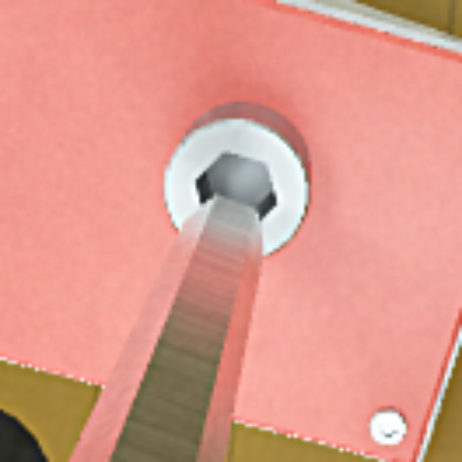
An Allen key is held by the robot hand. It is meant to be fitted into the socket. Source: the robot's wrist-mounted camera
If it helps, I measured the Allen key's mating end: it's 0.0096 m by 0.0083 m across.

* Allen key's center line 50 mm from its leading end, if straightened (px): [177, 401]
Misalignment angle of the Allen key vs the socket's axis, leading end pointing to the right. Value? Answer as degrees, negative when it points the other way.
0
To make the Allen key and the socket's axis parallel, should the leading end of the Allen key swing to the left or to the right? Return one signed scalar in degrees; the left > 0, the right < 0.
0
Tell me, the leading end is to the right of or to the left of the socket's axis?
Left
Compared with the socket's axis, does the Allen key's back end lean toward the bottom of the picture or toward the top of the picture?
Up
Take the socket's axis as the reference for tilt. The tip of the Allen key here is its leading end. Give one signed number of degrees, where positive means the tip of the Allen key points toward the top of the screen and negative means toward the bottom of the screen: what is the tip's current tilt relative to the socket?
-2
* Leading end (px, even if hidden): [224, 234]
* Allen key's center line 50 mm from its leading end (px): [178, 375]
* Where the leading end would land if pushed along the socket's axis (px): [231, 211]
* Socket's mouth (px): [236, 192]
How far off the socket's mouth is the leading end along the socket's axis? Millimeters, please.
Unclear from nearly end-on: roughly 0 to 15 mm. A side view would help.
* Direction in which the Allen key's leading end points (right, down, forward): [0.02, -0.25, 0.97]
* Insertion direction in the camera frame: [0.02, -0.29, 0.96]
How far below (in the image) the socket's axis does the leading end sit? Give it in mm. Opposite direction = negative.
2
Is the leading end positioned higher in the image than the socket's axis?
No
